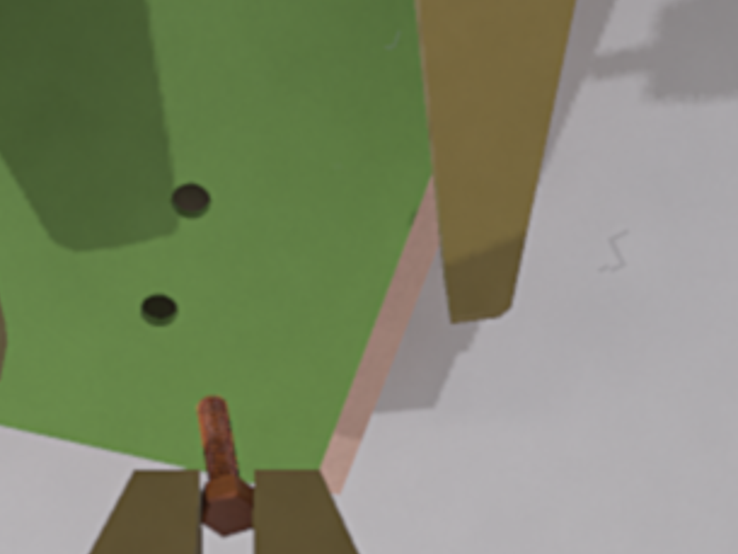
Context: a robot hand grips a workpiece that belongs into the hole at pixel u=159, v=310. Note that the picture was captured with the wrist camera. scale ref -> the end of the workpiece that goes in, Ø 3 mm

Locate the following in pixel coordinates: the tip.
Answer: (212, 407)

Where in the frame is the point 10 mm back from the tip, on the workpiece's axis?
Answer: (222, 469)

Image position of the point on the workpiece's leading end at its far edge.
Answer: (211, 420)

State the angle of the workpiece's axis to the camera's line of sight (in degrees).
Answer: 35

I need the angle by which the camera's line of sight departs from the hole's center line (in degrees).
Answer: 32

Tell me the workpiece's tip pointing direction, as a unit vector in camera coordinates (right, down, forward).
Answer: [-0.12, -0.62, 0.77]

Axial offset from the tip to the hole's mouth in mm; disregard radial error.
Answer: 26.6 mm

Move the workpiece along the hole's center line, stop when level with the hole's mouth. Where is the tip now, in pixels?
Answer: (218, 263)

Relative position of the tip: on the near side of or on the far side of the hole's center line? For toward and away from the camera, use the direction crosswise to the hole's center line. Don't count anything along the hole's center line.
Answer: near side

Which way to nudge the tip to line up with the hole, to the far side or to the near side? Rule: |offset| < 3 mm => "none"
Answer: far side

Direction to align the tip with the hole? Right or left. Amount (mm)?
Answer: 6.0 mm left

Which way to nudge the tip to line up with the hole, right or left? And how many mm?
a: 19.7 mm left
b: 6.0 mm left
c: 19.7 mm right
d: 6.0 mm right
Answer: b

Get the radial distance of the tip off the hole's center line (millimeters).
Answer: 8.8
